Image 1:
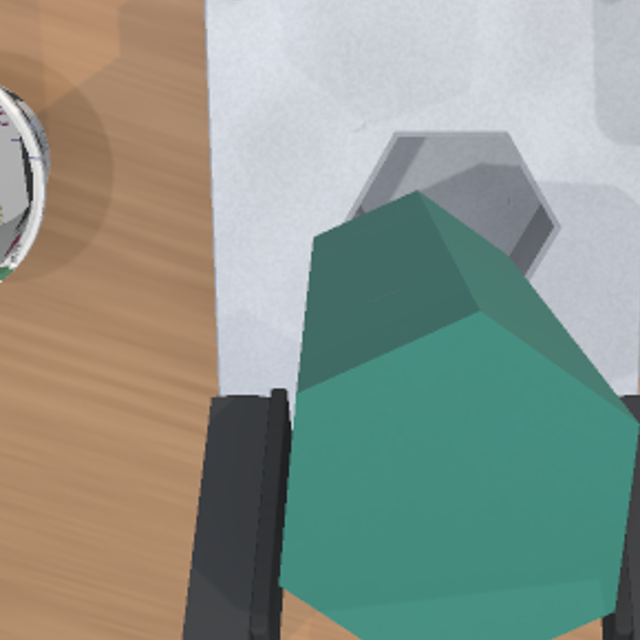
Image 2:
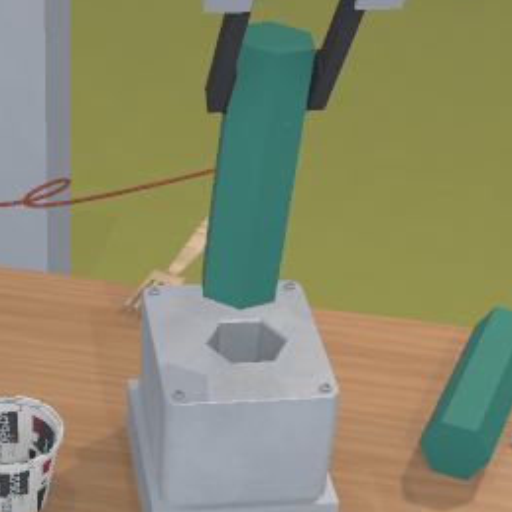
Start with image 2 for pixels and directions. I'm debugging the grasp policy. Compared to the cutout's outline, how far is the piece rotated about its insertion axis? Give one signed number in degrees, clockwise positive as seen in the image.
-24°
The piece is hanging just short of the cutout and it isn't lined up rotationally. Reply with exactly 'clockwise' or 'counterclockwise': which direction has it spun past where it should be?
counterclockwise
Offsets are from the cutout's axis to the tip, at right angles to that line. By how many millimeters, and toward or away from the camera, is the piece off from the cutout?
7.4 mm toward the camera.
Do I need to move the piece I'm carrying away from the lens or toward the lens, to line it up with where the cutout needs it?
I need to move it away from the lens.
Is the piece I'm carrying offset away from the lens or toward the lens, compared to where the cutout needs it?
It's offset toward the lens.
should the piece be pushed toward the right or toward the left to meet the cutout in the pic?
toward the right
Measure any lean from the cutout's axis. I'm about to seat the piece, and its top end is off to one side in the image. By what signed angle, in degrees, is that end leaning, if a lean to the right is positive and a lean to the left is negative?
3°
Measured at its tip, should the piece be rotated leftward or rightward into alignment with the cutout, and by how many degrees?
Rightward, 3°
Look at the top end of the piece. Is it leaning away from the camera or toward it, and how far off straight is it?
Away from the camera, 4 degrees
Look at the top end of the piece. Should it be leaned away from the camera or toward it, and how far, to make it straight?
Toward the camera, 4 degrees
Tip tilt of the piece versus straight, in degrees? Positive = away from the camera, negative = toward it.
-4°
